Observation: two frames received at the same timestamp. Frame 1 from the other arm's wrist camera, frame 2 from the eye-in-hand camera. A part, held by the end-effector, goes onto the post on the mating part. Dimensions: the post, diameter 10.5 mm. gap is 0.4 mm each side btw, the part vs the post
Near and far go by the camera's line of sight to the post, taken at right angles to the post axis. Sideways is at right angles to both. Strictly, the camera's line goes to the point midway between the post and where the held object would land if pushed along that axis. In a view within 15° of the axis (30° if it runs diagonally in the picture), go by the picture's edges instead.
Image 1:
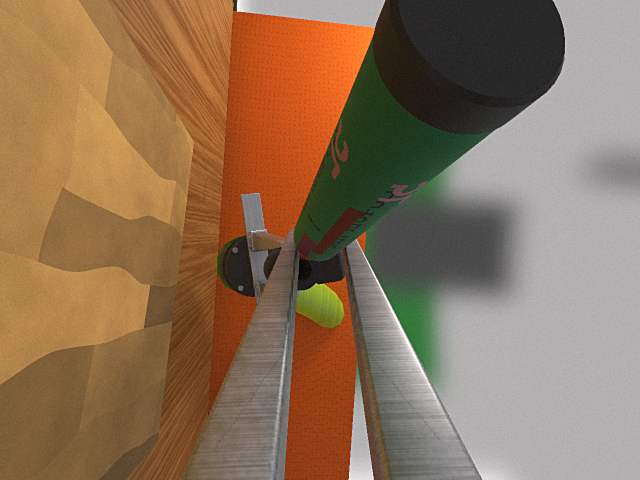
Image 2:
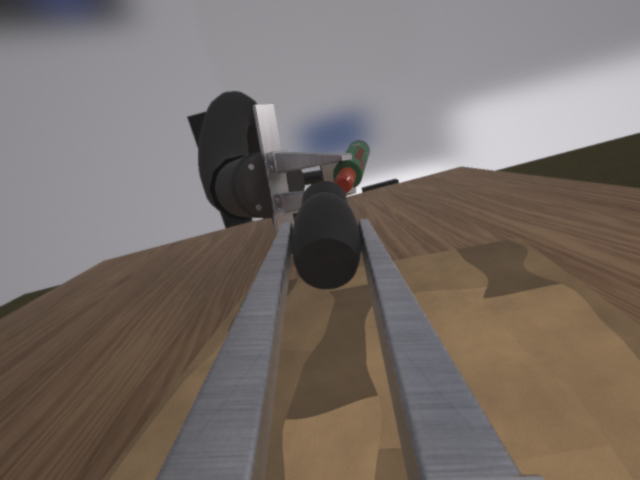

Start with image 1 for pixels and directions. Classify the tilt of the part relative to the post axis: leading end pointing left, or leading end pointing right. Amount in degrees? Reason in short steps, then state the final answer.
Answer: Leading end at (301, 269)
10 mm back along its center line: (296, 269)
If it were straight, that would be at (299, 272)
The difference has a component of 2.9 px left
At about 1.84 px/mm, that's 2.9 / 1.84 = 1.6 mm
Its tail end leans asin(1.6 / 10) = 9° that way, so its leading end points right
Final answer: Right, 9 deg
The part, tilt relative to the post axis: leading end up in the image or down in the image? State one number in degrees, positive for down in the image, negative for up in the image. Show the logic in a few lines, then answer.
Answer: Leading end at (301, 269)
10 mm back along its center line: (296, 269)
If it were straight, that would be at (299, 272)
The difference has a component of 2.7 px up in the image
At about 1.84 px/mm, that's 2.7 / 1.84 = 1.5 mm
Its tail end leans asin(1.5 / 10) = 9° that way, so its leading end points down in the image
Final answer: 9
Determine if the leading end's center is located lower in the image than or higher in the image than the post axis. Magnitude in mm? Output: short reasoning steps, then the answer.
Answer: Leading end at (301, 269), post at (309, 248)
Gap along the axis ≈ 31.2 mm
Pushed straight on, it lands at (310, 260)
Its miss has a component of 11.7 px down in the image
Scale that way ≈ 2.31 px/mm
Offset = 11.7 / 2.31 = 5.1 mm
Final answer: Lower, 5.1 mm
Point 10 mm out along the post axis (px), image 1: (305, 252)
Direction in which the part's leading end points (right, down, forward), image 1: [0.33, -0.06, -0.94]
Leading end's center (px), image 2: (324, 202)
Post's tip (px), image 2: (343, 184)
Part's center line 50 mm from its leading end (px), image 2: (326, 263)
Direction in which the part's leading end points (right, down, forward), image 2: [-0.01, -0.51, 0.86]
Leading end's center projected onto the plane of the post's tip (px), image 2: (333, 185)
